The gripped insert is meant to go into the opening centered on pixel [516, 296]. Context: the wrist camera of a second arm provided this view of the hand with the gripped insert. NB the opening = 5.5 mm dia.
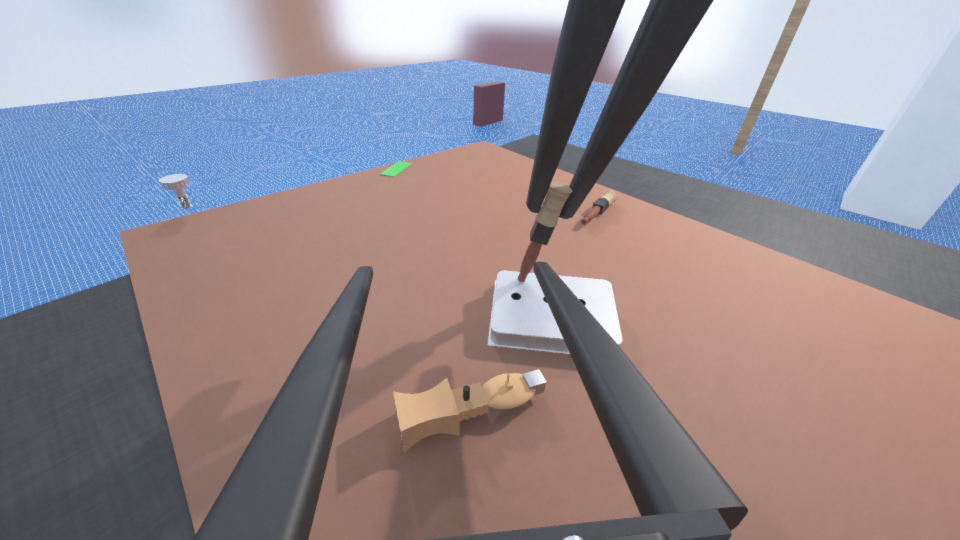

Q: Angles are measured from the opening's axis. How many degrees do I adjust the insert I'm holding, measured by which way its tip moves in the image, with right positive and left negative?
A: 12°
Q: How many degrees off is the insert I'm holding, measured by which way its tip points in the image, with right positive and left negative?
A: -12°
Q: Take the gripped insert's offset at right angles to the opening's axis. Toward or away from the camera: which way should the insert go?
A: Toward the camera
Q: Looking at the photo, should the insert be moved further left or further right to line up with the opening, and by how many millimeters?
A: Further left, 1.6 mm
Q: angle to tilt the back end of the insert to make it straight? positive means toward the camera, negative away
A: +7°
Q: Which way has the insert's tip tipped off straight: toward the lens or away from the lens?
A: Toward the lens, by 7°.
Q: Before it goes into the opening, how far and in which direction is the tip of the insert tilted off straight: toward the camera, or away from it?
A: 7° toward the camera
